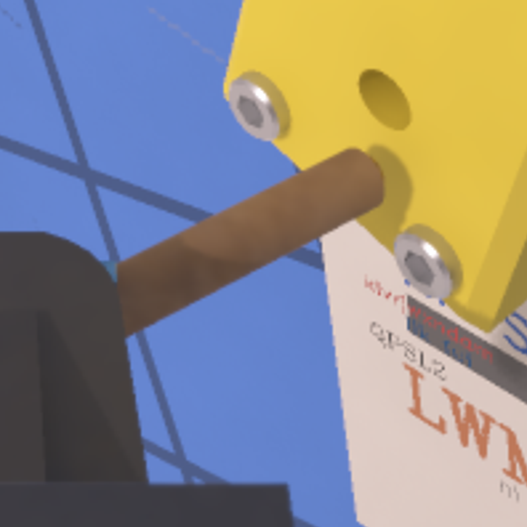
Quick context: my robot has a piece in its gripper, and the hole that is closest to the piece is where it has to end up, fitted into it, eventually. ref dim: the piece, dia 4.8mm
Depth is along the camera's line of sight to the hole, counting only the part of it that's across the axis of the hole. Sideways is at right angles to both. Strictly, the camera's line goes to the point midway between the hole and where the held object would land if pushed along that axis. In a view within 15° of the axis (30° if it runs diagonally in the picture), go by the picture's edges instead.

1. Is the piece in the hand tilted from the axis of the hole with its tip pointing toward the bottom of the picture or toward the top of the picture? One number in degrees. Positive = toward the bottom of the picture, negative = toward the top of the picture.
9

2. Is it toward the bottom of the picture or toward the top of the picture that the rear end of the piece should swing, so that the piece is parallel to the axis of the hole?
Down

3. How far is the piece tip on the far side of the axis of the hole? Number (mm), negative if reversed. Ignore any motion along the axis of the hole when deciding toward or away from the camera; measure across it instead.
4.1

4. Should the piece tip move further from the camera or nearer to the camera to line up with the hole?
Nearer

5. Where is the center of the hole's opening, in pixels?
[384, 99]

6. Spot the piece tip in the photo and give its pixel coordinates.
[371, 173]

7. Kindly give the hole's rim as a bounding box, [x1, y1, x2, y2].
[358, 69, 411, 130]

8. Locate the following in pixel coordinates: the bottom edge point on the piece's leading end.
[381, 191]

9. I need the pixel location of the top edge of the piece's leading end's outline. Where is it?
[360, 155]

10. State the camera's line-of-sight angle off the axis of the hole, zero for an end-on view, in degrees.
56°

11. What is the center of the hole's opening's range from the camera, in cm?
17.3 cm

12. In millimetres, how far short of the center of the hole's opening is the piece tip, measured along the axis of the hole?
2.3 mm

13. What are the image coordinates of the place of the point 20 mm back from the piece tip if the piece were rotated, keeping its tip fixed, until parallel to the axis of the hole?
[182, 319]

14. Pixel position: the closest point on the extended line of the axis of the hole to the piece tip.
[364, 114]

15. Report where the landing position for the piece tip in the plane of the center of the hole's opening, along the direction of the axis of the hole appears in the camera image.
[391, 157]
